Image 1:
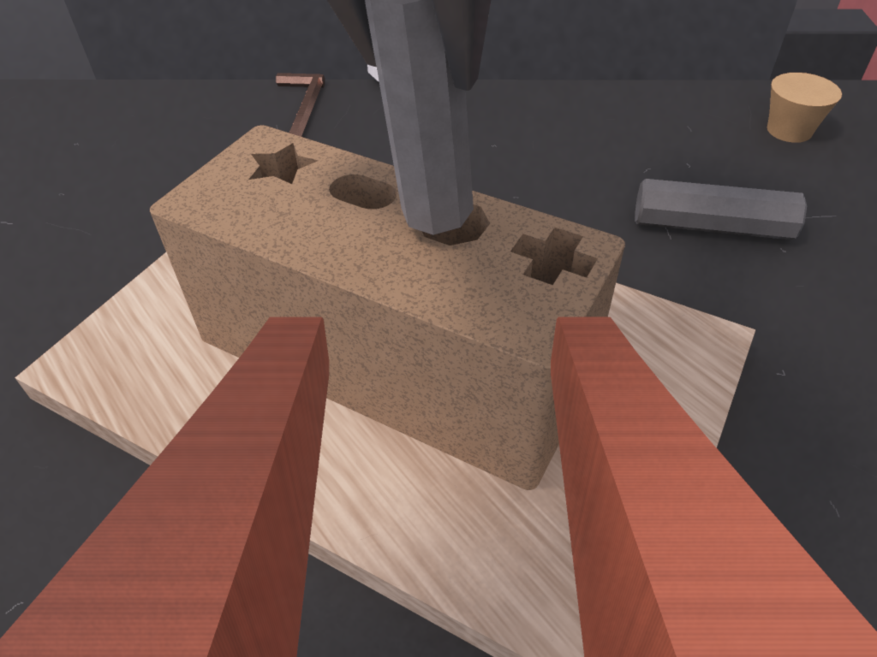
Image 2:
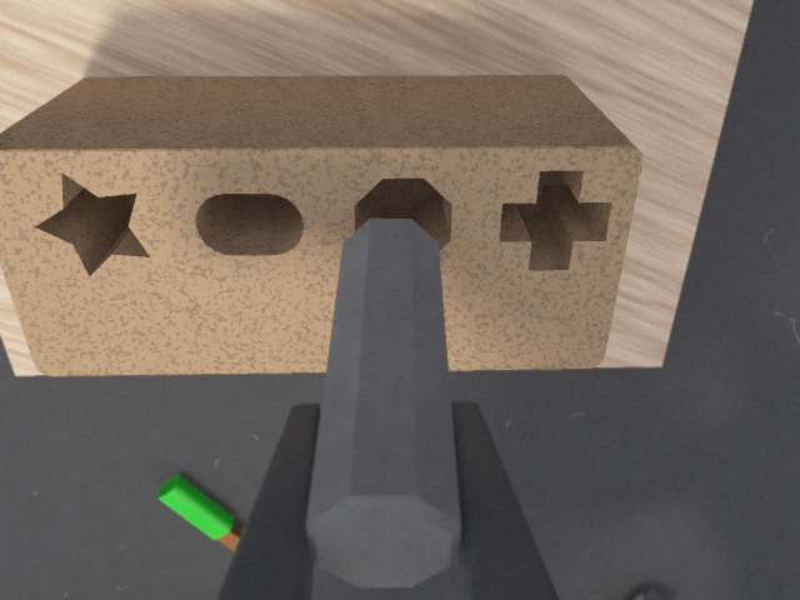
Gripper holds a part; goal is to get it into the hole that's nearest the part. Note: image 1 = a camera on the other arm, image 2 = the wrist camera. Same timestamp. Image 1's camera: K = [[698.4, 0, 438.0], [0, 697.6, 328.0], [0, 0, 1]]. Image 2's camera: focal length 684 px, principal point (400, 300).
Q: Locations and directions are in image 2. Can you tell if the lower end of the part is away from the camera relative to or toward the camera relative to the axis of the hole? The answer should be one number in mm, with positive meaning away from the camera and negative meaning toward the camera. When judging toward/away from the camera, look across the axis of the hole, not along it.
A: +4.9
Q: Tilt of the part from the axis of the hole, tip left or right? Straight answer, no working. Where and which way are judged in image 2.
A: right
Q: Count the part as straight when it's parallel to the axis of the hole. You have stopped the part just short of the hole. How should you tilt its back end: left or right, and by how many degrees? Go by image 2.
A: Right, 2°
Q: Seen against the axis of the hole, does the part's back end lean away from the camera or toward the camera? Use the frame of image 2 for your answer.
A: away
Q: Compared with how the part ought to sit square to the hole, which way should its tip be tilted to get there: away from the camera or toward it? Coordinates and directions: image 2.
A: Away from the camera
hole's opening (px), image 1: (453, 221)
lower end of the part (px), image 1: (437, 211)
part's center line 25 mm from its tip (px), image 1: (429, 147)
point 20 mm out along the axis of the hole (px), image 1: (453, 170)
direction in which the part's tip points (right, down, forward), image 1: [0.09, 0.61, 0.78]
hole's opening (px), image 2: (403, 223)
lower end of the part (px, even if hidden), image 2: (390, 256)
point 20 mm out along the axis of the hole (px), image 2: (406, 265)
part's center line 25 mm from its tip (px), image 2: (389, 326)
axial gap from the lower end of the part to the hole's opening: 6.4 mm
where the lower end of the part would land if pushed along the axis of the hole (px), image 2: (390, 243)
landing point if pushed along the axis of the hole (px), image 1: (437, 227)
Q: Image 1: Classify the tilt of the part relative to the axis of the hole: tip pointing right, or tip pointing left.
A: right
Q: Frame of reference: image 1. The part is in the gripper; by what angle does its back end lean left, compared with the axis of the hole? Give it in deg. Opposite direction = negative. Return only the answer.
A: +4
